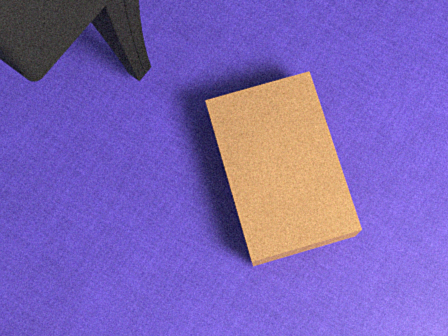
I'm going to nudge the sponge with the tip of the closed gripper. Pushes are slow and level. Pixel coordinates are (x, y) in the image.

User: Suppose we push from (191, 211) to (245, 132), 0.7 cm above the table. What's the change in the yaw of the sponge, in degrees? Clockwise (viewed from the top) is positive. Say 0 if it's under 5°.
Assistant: 25
